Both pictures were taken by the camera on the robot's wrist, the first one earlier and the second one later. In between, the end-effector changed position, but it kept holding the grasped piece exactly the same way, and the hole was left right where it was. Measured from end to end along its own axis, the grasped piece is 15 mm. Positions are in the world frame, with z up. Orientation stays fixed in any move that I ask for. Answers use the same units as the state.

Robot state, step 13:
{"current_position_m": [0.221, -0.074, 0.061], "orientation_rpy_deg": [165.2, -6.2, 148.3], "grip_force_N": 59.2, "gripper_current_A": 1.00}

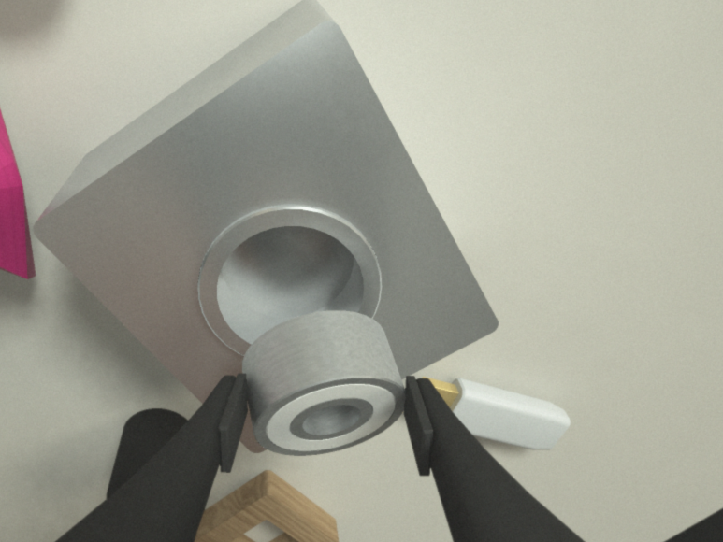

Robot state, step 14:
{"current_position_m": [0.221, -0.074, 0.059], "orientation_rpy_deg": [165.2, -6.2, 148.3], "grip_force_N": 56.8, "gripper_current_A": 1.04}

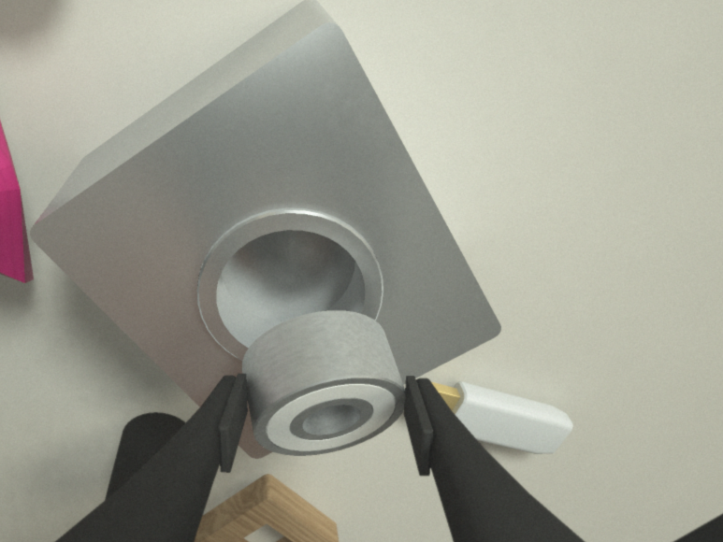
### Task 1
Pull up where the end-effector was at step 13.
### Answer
[0.221, -0.074, 0.061]
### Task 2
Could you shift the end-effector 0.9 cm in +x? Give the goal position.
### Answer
[0.230, -0.074, 0.059]
